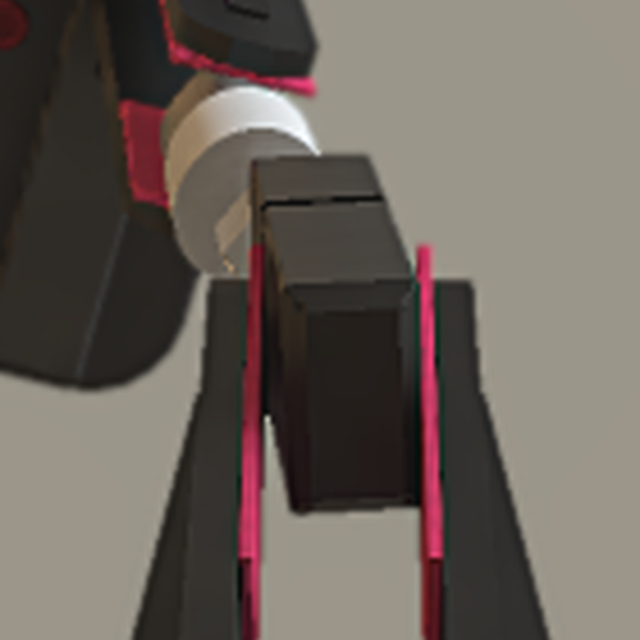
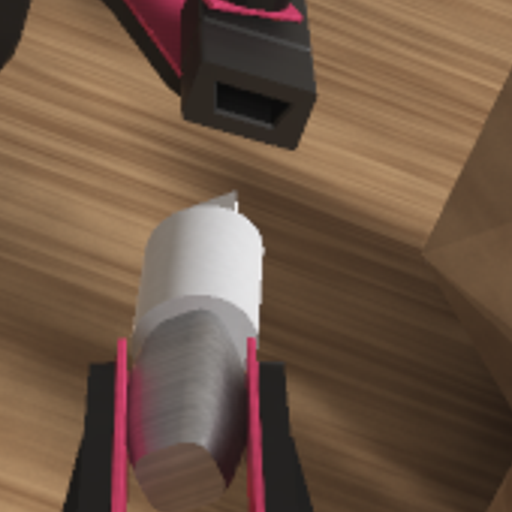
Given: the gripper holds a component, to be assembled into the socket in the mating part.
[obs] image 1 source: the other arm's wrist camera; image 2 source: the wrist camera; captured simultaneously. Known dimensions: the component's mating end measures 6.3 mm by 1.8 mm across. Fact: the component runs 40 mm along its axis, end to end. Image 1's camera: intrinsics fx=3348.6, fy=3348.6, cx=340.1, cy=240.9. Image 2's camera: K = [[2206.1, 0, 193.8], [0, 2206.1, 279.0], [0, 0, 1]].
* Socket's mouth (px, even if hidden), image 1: (313, 258)
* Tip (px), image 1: (259, 232)
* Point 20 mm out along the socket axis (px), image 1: (285, 161)
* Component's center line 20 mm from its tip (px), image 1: (239, 166)
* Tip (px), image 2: (208, 210)
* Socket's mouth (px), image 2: (249, 106)
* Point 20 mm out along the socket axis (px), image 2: (255, 214)
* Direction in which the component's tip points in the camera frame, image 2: [0.06, -0.52, 0.85]
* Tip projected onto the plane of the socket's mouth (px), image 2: (205, 112)
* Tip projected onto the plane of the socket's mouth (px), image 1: (281, 326)
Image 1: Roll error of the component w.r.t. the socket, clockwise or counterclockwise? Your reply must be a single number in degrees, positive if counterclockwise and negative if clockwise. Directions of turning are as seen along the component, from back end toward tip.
42
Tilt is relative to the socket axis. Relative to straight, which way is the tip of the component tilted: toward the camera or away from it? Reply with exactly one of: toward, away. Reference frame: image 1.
toward
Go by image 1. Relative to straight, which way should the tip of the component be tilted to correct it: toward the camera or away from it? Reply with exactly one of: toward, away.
away
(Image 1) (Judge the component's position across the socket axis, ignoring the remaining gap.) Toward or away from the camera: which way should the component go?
Toward the camera
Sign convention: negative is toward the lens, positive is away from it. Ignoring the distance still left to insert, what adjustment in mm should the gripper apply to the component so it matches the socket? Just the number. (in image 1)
-3.3
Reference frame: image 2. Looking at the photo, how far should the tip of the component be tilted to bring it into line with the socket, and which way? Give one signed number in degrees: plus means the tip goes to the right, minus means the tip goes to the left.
-4°
